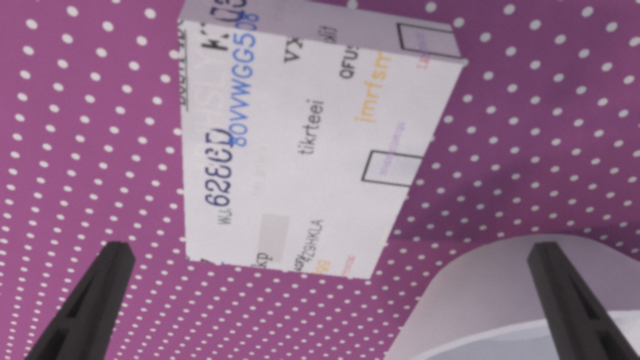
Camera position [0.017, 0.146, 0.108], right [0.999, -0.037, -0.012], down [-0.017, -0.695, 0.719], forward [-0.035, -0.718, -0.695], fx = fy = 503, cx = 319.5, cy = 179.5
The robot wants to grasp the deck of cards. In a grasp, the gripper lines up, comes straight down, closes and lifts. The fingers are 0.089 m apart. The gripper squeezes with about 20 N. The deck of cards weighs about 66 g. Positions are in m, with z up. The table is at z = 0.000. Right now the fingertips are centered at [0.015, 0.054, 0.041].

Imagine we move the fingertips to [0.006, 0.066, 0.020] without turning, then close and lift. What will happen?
The fingers miss it, and close on air.

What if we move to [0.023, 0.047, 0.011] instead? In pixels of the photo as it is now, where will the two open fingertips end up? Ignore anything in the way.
[197, 174] and [521, 174]

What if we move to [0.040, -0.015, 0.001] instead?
[283, 271] and [521, 271]

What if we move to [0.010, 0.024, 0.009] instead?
[173, 223] and [459, 223]
